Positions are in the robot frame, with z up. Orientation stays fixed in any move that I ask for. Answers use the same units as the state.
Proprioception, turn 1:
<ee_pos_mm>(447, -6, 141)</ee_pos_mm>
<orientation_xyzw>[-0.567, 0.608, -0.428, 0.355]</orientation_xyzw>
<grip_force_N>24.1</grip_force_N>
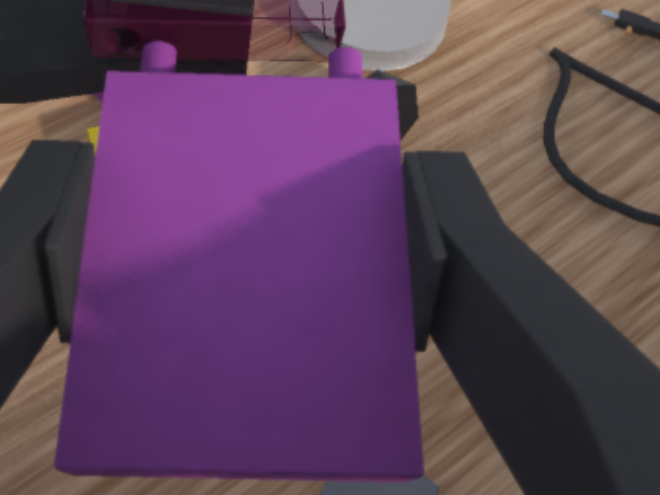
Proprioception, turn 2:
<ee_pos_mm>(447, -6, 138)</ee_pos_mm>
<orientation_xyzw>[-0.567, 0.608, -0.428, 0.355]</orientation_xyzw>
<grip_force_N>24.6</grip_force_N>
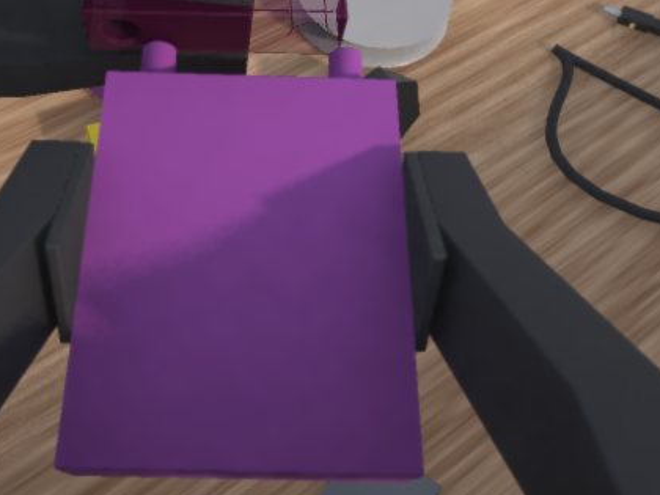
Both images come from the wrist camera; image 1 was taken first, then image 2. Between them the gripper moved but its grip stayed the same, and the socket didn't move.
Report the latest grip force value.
24.6 N

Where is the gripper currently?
(447, -6, 138)

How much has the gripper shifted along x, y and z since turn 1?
(0, 0, -3)
